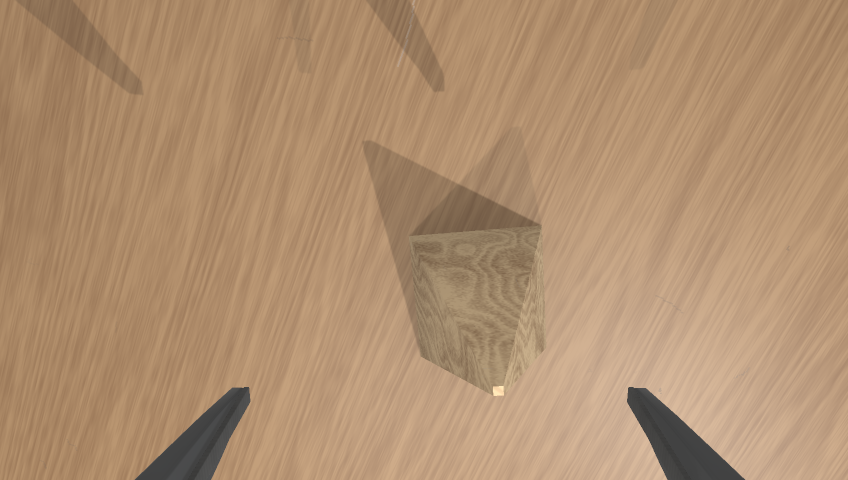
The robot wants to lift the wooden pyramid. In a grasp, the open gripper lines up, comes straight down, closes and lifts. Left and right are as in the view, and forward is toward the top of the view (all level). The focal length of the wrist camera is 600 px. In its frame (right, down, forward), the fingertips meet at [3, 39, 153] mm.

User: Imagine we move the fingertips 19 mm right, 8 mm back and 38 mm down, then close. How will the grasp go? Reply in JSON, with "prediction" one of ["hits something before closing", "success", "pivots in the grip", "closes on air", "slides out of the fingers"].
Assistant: {"prediction": "success"}

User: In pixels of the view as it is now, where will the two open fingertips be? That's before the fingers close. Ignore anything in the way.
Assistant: [345, 354] and [647, 354]
